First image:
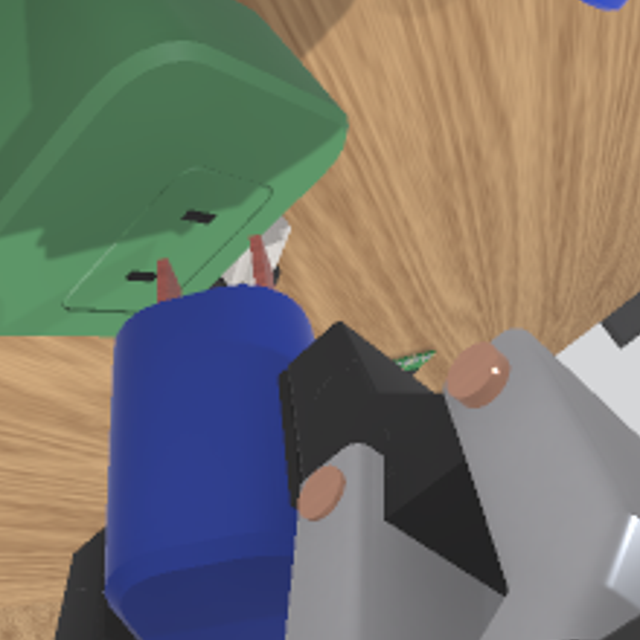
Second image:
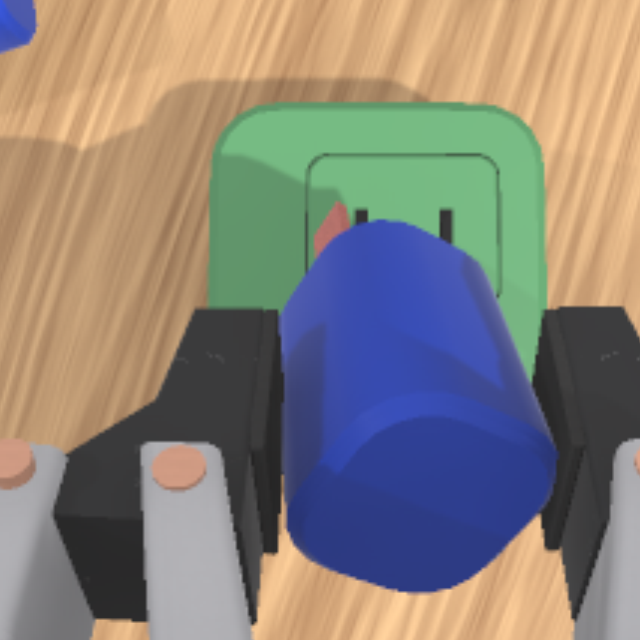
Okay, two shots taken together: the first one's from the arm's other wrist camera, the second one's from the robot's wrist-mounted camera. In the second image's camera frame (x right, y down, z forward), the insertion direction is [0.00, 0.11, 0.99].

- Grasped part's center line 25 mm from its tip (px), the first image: [224, 401]

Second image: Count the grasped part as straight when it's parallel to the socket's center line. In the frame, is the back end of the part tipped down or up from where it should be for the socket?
down

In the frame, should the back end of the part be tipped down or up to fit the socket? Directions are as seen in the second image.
up

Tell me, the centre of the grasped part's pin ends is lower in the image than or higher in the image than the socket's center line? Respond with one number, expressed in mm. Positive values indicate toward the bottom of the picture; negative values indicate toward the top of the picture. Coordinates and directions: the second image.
2.1

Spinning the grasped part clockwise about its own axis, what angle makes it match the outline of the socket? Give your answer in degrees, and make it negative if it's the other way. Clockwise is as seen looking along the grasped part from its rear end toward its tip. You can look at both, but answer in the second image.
-30

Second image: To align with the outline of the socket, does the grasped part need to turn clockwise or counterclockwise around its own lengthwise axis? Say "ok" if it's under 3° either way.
Counterclockwise
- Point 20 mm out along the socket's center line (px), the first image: [244, 358]

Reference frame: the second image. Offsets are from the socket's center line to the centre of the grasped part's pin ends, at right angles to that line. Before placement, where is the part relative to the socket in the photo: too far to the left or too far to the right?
It's too far to the left.
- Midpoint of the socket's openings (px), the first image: [170, 247]
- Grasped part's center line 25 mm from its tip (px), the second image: [390, 342]

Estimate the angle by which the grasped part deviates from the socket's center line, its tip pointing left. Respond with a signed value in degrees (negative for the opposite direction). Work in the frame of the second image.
6

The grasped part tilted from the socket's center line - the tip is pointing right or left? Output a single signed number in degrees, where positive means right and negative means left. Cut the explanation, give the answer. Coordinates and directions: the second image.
-6
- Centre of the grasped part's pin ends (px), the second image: [368, 239]
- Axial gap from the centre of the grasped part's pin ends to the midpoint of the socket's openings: 7.8 mm
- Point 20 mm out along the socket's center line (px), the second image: [410, 214]
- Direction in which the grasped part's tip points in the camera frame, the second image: [-0.10, -0.47, 0.88]
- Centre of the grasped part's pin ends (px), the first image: [214, 262]
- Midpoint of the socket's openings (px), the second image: [403, 230]
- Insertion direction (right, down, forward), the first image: [-0.51, -0.79, 0.35]
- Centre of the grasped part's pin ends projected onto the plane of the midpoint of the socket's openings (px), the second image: [367, 244]
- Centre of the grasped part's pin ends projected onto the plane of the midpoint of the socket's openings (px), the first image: [185, 220]

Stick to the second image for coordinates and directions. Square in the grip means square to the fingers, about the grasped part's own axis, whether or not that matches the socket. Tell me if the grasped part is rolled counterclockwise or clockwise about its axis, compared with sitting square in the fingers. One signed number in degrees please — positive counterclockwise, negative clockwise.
-32
